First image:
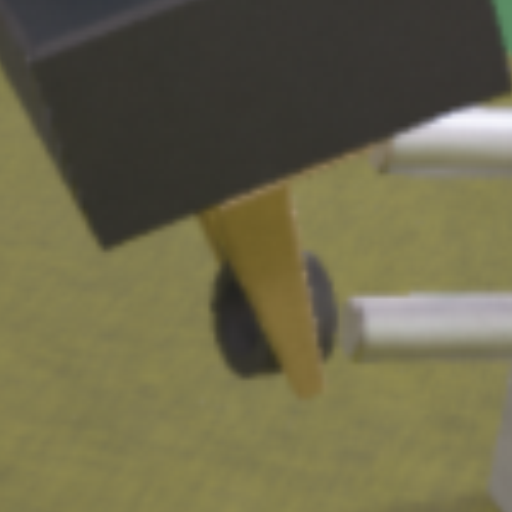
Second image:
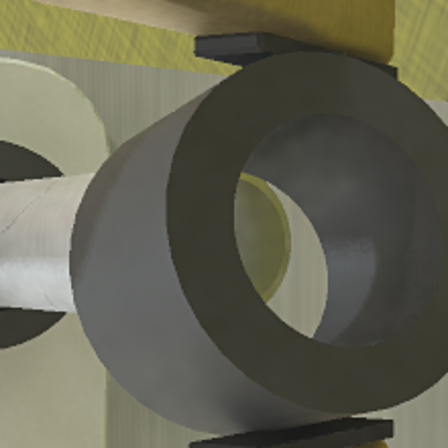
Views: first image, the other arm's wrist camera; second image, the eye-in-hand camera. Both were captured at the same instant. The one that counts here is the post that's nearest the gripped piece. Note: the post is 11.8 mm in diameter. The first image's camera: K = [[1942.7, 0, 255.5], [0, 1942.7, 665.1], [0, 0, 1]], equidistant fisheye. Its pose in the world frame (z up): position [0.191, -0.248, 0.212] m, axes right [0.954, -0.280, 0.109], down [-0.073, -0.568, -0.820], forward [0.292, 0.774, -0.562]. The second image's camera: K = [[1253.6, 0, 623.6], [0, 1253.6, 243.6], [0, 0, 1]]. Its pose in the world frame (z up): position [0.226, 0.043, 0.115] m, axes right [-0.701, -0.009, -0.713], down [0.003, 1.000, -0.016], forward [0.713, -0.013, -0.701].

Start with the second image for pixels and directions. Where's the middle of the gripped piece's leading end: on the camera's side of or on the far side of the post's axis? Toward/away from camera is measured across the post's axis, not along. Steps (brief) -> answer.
The second image: leading end at [234, 272], post at [224, 242]
The first image: leading end at [307, 309], post at [348, 329]
Let g be the gap along the axis, d the offset away from the second image's camera, and s the offset downward in the second image
s ≈ 2.0 mm
In the second image it looks 0.6 mm out along the axis: 0.45 g + 0.89 d - 0.02 s = 0.6
In the first image it looks 7.1 mm out along the axis: 0.94 g + 0.15 d + 0.31 s = 7.1
Solving: g = 7.4 mm, d = -3.0 mm
So: Camera's side

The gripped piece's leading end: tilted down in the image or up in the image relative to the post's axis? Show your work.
Leading end at [234, 272]
10 mm back along its center line: [313, 241]
If it were straight, that would be at [315, 274]
The difference has a component of 33.3 px up in the image
At about 16.85 px/mm, that's 33.3 / 16.85 = 2.0 mm
Its back end leans asin(2.0 / 10) = 12° that way, so its leading end points down in the image
So: Down
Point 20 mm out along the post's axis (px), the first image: [239, 331]
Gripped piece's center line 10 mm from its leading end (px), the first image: [257, 315]
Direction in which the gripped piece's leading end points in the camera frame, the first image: [0.88, -0.18, 0.44]
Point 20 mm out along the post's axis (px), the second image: [383, 241]
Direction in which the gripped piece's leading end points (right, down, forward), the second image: [-0.69, 0.20, 0.70]
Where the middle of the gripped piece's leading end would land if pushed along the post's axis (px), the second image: [183, 271]
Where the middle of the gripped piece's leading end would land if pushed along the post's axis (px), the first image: [347, 309]
